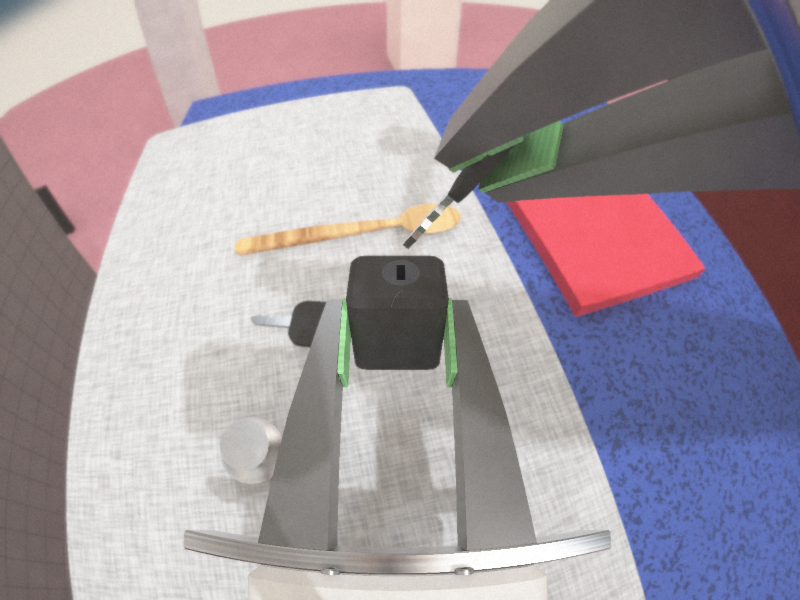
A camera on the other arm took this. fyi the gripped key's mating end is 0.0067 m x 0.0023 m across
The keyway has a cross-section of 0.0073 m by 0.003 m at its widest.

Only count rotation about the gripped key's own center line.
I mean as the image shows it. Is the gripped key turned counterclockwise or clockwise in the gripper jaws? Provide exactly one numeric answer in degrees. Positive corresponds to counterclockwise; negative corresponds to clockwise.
-20
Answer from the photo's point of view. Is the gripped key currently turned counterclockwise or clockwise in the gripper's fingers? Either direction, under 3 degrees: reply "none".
clockwise
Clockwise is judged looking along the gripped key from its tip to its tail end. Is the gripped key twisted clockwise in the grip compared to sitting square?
no
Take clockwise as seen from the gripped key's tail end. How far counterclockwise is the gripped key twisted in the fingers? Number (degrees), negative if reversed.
-20
